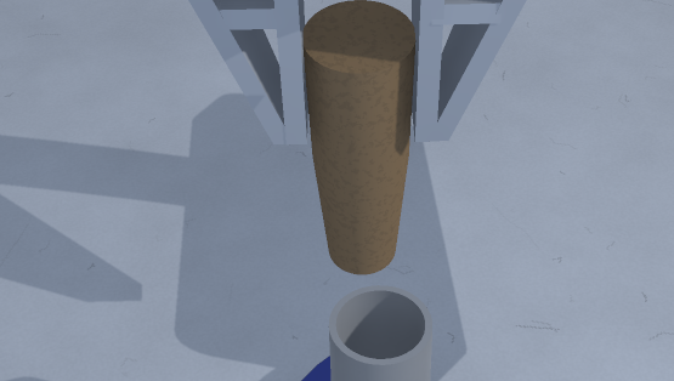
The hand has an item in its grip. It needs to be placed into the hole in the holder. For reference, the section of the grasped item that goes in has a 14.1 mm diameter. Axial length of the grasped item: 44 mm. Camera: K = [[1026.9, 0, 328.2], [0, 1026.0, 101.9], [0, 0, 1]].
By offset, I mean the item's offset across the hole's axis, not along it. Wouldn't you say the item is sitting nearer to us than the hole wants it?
No
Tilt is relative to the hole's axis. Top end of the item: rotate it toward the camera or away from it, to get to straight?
Away
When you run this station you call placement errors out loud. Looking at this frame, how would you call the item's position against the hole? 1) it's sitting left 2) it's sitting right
1
